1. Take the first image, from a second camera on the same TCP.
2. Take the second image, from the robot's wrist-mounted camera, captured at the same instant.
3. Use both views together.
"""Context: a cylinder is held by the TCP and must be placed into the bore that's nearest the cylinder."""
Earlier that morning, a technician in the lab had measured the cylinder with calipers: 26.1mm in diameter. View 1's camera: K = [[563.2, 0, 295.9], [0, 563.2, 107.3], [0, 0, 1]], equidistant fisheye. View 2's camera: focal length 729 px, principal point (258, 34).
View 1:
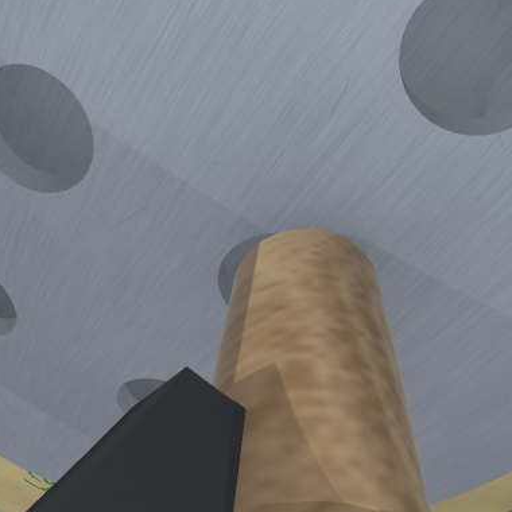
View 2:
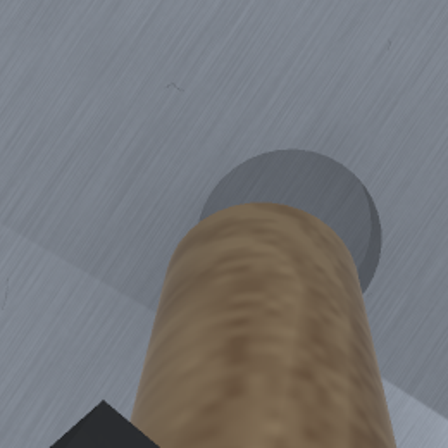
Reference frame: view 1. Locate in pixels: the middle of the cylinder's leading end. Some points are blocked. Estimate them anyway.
(305, 293)
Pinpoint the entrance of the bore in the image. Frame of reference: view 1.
(285, 287)
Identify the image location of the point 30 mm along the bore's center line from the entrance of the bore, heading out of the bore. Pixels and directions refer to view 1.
(264, 412)
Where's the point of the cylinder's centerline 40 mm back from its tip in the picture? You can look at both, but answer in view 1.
(307, 461)
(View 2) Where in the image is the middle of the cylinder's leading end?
(261, 292)
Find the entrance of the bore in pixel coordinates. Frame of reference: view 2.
(289, 241)
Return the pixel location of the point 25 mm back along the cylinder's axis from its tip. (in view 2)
(260, 434)
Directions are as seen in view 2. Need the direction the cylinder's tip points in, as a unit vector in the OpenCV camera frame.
[0.01, -0.23, 0.97]
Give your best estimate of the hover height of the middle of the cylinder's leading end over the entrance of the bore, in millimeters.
6.3 mm
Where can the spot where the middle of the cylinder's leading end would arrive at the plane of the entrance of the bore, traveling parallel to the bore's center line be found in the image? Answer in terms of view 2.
(258, 274)
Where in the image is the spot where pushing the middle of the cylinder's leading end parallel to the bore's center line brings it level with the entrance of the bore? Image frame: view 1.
(308, 270)
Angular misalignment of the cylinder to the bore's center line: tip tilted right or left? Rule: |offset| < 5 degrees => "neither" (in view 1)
neither
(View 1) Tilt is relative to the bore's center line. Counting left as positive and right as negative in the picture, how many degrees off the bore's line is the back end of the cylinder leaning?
-3°
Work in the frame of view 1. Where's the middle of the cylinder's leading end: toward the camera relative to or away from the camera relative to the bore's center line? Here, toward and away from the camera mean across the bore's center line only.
Toward
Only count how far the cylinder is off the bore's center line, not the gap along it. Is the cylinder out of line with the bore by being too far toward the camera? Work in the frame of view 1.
Yes
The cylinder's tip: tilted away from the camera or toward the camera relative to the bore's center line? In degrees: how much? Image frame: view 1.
Away, 11 degrees
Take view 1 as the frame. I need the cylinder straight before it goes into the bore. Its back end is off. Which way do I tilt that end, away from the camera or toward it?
Away from the camera.
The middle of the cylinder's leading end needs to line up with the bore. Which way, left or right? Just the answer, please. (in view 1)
Left
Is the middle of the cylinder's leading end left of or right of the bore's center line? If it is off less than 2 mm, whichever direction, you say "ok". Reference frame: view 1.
Right
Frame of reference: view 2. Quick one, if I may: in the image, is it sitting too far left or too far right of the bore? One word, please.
left
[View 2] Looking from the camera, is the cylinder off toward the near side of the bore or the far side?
Far side
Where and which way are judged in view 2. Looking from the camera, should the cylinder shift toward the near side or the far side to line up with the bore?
Near side
